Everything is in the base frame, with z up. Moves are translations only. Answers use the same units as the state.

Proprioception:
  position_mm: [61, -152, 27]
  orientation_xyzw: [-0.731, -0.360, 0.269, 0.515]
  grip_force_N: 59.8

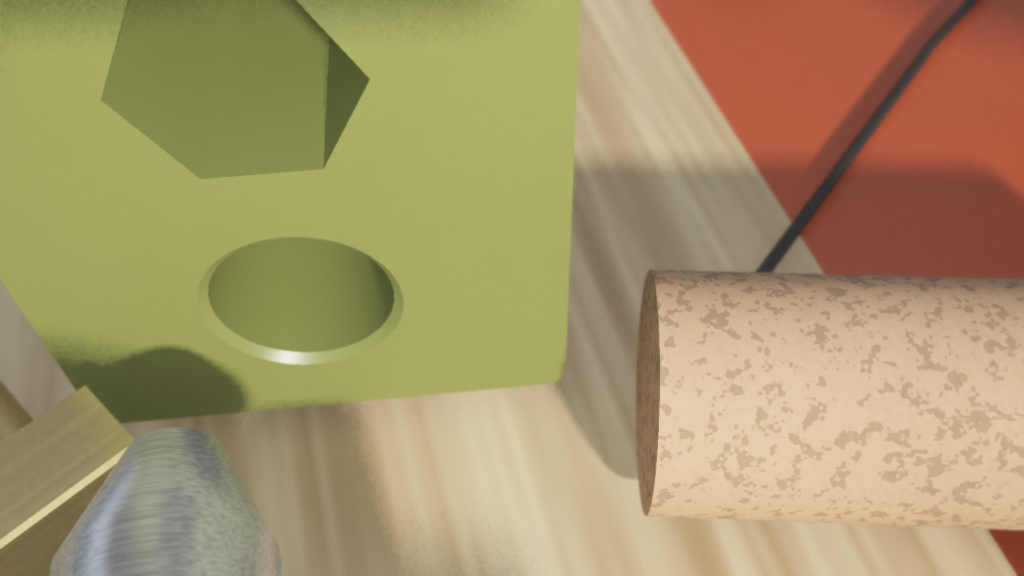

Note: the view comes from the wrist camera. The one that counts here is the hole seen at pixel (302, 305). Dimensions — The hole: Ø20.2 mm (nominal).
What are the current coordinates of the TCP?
[61, -152, 27]
